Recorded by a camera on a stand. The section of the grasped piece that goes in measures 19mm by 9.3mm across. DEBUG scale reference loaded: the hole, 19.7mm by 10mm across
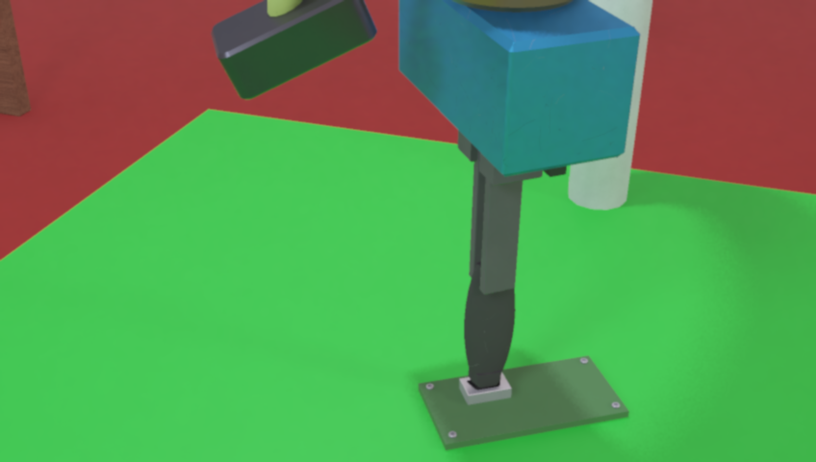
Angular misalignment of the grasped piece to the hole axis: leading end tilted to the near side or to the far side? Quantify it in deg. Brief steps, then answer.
Leading end at [486, 382]
50 mm back along its center line: [490, 304]
If it were straight, that would be at [490, 306]
The difference has a component of 2.5 px to the far side
At about 1.04 px/mm, that's 2.5 / 1.04 = 2.4 mm
Its tail end leans asin(2.4 / 50) = 3° that way, so its leading end points to the near side
So: 3° to the near side
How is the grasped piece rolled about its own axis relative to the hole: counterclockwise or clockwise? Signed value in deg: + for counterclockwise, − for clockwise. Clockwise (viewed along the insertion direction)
-1
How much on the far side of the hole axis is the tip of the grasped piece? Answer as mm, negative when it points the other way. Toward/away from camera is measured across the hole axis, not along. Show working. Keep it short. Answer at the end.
Leading end at [486, 382], hole at [485, 383]
Gap along the axis ≈ 2.0 mm
Pushed straight in, it lands at [486, 385]
Its miss has a component of 2.2 px to the near side
Scale that way ≈ 1.11 px/mm
Offset = 2.2 / 1.11 = 2.0 mm
So: -2.0
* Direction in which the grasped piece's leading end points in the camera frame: [-0.01, 0.90, 0.44]
